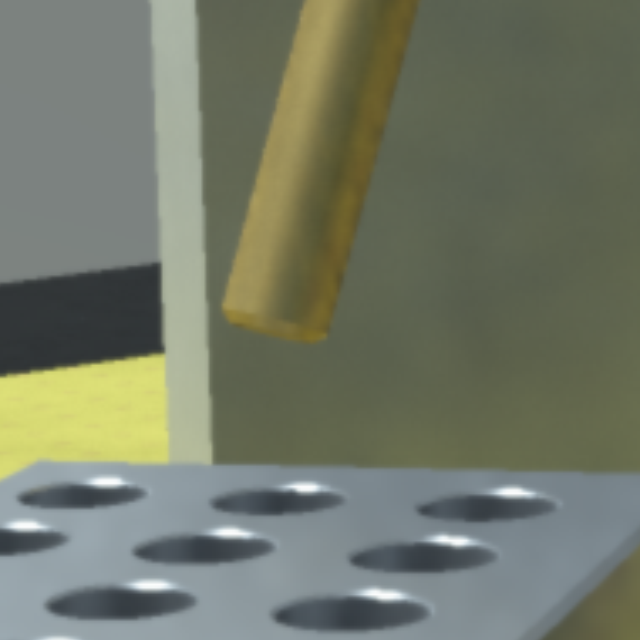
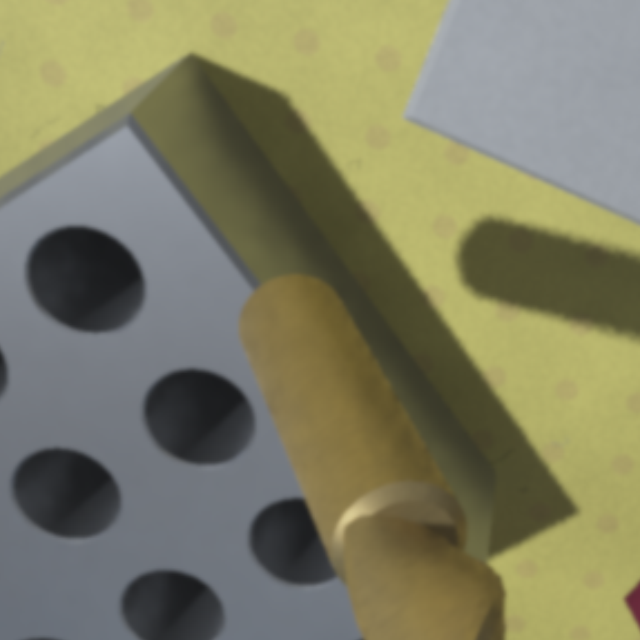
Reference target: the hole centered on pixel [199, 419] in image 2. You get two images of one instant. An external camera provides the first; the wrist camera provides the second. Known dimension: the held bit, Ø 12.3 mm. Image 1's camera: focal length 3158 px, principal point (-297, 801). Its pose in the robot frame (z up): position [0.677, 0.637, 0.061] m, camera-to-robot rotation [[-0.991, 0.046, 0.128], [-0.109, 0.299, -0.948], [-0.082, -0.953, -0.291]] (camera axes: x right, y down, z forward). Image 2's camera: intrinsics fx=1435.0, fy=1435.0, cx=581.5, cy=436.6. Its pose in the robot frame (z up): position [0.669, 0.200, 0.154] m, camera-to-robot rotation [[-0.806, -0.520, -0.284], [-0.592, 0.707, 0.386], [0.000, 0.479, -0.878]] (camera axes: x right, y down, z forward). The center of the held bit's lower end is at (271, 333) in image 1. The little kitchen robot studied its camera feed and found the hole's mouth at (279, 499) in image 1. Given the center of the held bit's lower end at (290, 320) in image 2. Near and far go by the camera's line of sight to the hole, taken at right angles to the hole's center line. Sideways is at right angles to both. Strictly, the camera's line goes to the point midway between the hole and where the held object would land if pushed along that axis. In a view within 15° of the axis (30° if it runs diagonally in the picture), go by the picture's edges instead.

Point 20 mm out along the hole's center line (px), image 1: (273, 313)
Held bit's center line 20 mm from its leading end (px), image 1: (319, 159)
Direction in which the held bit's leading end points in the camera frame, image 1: [-0.25, 0.96, 0.12]
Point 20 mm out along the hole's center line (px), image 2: (159, 499)
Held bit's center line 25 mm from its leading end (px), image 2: (339, 418)
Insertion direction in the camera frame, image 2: [0.00, -0.48, 0.88]
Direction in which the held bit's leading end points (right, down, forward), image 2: [-0.36, -0.46, 0.81]
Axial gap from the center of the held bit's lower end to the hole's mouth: 13.7 mm
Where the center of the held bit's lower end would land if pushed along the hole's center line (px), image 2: (310, 275)
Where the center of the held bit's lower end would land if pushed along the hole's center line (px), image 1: (275, 452)
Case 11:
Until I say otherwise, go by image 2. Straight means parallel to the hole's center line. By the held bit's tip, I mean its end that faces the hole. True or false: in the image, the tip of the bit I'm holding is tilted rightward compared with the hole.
False
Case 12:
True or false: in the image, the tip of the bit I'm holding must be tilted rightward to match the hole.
True
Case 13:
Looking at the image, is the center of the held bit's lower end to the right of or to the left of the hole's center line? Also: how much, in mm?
4.8 mm right
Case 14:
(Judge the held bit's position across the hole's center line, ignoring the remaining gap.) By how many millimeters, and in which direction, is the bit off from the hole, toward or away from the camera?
25.6 mm toward the camera
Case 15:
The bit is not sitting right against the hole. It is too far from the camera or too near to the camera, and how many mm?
Too near to the camera, by 25.6 mm.
